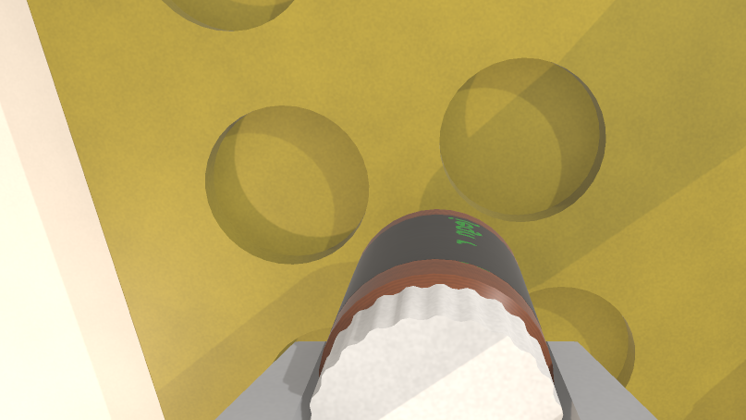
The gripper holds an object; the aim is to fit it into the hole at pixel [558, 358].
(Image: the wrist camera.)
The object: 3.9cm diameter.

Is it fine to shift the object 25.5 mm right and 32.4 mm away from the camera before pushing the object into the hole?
Not yet. Swing the object's tail end 2 deg away from the camera, pivoting on its leading end. Then make that move, and guide it straight in.
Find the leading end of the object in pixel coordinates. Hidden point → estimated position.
(437, 287)
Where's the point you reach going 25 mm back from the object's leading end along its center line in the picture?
(436, 335)
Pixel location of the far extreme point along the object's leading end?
(453, 355)
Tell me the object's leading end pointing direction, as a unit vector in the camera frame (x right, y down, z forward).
[0.01, -0.19, 0.98]
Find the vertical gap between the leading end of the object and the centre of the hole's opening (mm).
13.7
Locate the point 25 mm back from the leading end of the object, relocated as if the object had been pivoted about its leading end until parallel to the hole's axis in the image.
(438, 340)
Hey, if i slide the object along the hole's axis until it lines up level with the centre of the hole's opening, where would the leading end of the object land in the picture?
(437, 266)
